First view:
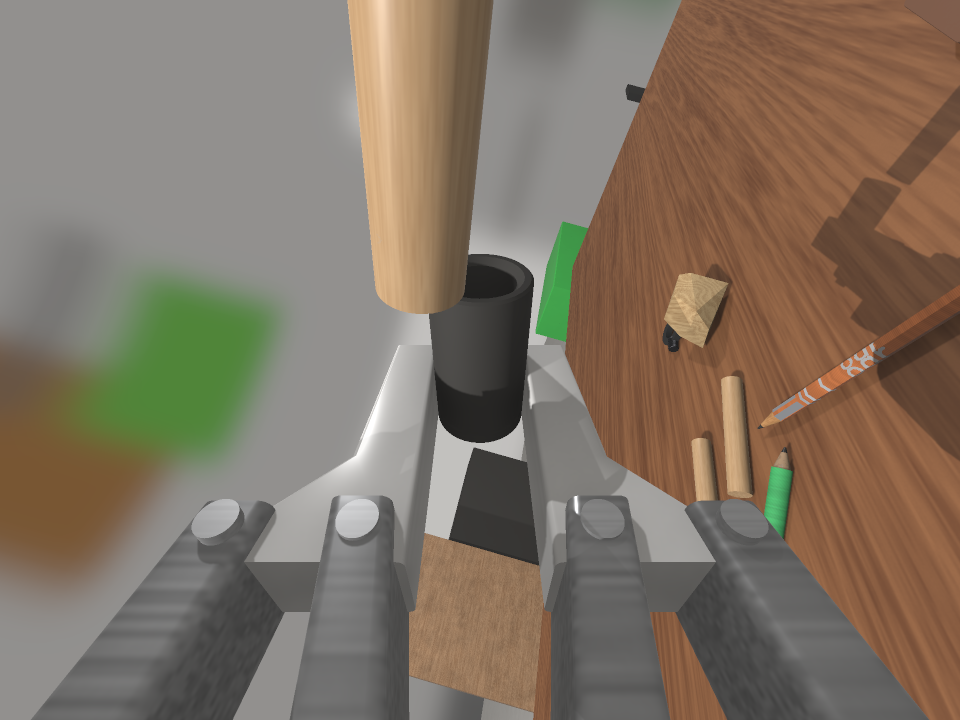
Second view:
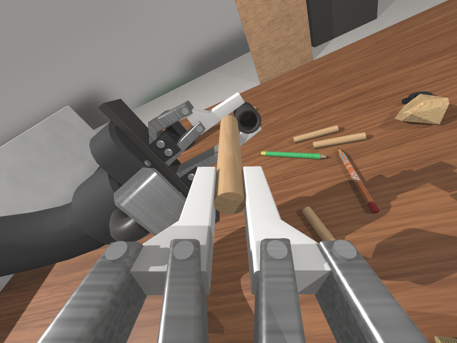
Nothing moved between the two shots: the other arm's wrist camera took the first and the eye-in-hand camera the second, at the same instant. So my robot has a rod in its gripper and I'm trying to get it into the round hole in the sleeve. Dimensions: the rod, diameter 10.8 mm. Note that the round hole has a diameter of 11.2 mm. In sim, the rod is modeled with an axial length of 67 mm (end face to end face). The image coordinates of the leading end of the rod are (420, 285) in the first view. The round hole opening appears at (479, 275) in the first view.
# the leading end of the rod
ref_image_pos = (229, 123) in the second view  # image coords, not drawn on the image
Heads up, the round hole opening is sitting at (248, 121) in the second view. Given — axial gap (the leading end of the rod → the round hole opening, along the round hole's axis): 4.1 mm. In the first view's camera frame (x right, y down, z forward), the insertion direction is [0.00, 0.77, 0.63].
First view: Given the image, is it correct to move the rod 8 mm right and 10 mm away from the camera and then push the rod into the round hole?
Not yet. Swing the rod's tail end 6° left and 7° away from the camera, pivoting on its tip. Then make that move, and push it straight in.
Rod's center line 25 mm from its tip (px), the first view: (421, 16)
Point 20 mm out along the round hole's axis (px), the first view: (479, 120)
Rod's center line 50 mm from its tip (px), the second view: (229, 172)
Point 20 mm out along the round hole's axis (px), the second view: (253, 130)
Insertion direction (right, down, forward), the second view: [-0.03, -0.47, 0.88]
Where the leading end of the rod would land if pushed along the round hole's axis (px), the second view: (228, 122)
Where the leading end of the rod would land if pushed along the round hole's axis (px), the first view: (423, 314)

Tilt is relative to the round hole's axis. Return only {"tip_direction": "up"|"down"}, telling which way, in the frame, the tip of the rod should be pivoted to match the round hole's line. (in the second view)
{"tip_direction": "down"}

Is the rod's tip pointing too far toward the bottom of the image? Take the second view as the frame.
No
